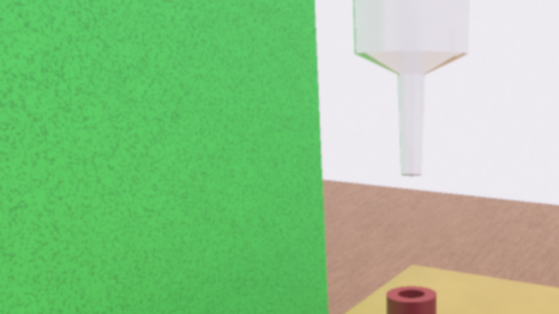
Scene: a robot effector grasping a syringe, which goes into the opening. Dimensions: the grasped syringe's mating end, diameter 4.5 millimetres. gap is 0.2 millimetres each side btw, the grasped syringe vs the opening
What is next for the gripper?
It's lined up and straight, so guide it straight in.
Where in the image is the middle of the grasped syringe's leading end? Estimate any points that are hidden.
(411, 175)
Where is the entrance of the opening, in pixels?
(411, 293)
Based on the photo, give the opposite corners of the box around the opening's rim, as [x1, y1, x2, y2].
[397, 289, 424, 298]
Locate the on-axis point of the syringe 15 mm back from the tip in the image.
(411, 79)
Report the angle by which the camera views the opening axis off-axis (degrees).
71
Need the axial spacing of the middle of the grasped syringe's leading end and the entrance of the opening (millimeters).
21.0
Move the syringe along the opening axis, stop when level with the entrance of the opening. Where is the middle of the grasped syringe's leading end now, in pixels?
(411, 293)
